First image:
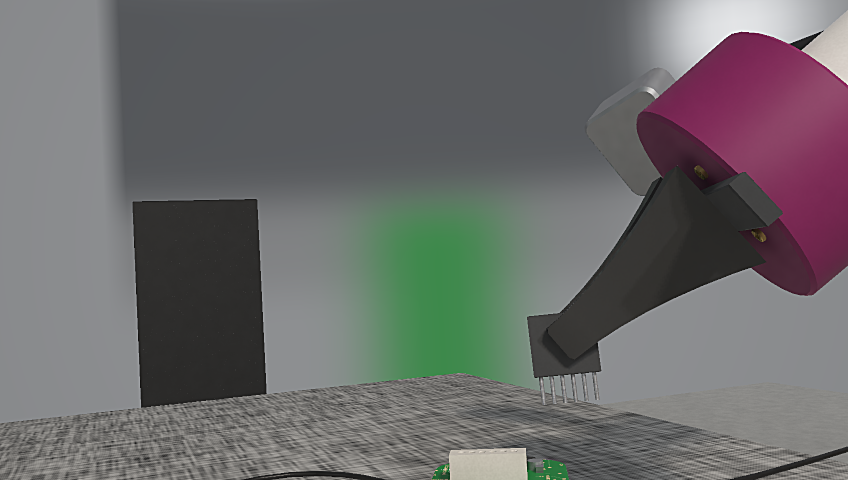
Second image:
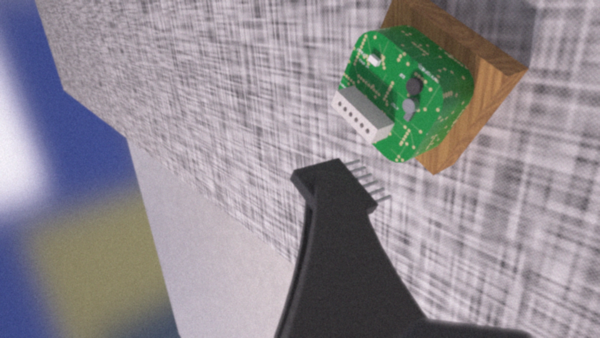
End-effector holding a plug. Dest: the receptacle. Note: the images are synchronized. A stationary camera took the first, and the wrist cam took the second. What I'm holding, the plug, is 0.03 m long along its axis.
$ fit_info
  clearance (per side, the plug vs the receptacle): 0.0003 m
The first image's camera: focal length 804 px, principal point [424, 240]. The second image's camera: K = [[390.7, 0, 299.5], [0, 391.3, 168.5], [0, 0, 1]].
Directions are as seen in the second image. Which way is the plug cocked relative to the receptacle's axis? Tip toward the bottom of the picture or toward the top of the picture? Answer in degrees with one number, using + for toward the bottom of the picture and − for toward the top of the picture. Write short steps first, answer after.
Tip at [374, 178]
20 mm back along its center line: [332, 192]
If it were straight, that would be at [332, 198]
The difference has a component of 5.8 px toward the top of the picture
At about 3.1 px/mm, that's 5.8 / 3.1 = 1.9 mm
Its rear end leans asin(1.9 / 20) = 5° that way, so its tip points toward the bottom of the picture
=> 5

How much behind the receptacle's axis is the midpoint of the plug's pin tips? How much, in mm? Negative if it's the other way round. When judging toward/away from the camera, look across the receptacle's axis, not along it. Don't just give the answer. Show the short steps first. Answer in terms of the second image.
The second image: tip at [374, 178], receptacle at [353, 116]
The first image: tip at [570, 402], receptacle at [487, 451]
Let g be the gap along the axis, d the offset away from the second image's camera, and s the offset downward in the second image
s ≈ 24.4 mm
In the second image it looks -0.4 mm out along the axis: 0.73 g + 0.68 d - 0.07 s = -0.4
In the first image it looks 14.5 mm out along the axis: 0.98 g - 0.18 d - 0.12 s = 14.5
Solving: g = 15.1 mm, d = -14.3 mm
=> -14.3

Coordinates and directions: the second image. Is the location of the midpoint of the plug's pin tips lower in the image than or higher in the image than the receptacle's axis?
lower

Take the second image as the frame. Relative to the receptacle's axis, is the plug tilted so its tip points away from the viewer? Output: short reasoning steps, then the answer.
If it were straight, the plug would be seen about 47° from end-on
It's seen about 44° from end-on
Its rear end leans 47 - 44 = 3° toward the viewer, so its tip points away from the viewer
=> yes

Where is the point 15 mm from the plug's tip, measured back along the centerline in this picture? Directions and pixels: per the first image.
[565, 356]

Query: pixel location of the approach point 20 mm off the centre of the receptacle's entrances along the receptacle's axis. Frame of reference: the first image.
[484, 391]

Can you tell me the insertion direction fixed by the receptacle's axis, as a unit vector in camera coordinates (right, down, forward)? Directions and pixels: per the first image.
[0.06, 1.00, -0.04]

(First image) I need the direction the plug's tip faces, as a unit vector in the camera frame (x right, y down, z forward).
[0.10, 0.99, -0.13]

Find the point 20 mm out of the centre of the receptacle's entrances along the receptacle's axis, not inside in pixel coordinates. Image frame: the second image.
[315, 129]

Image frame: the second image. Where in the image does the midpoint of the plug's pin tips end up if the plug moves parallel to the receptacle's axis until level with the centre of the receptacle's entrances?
[401, 165]

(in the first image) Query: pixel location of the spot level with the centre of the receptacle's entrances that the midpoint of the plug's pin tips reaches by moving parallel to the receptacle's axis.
[573, 449]
